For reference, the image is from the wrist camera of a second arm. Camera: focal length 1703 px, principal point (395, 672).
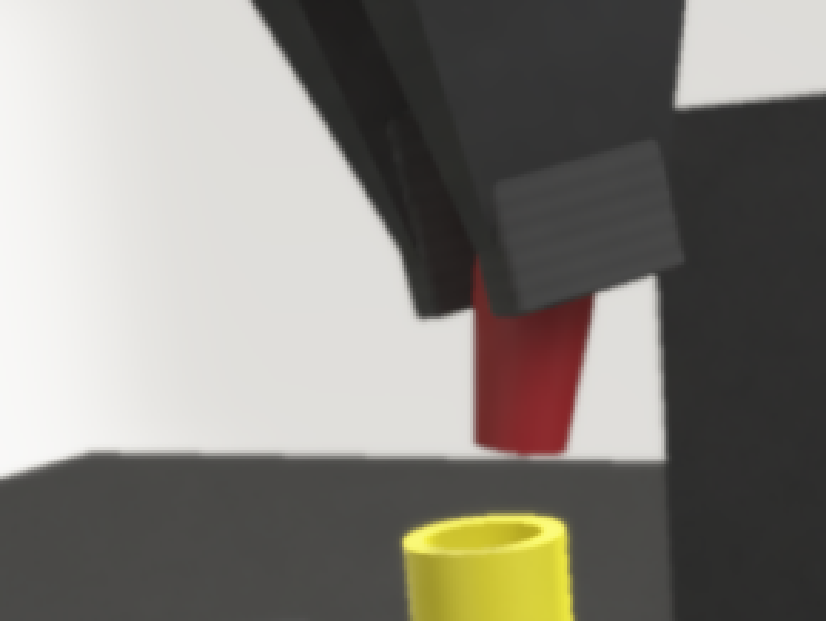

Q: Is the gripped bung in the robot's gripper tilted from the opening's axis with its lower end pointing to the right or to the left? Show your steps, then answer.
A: Lower end at (519, 446)
10 mm back along its center line: (527, 362)
If it were straight, that would be at (513, 362)
The difference has a component of 14.7 px to the right
At about 8.53 px/mm, that's 14.7 / 8.53 = 1.7 mm
Its rear end leans asin(1.7 / 10) = 10° that way, so its lower end points to the left
Answer: left
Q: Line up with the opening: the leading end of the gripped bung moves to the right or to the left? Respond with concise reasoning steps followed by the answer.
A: Lower end at (519, 446), opening at (483, 535)
Gap along the axis ≈ 10.0 mm
Pushed straight in, it lands at (525, 528)
Its miss has a component of 42.7 px to the right
Scale that way ≈ 8.3 px/mm
Offset = 42.7 / 8.3 = 5.1 mm
Answer: left
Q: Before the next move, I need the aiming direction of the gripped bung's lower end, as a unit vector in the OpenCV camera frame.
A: [-0.08, 0.95, 0.31]
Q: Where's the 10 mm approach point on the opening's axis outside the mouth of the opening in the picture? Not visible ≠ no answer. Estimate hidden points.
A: (476, 452)
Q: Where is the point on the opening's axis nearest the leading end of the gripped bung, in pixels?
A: (476, 453)
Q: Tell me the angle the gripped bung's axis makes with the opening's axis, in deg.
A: 10
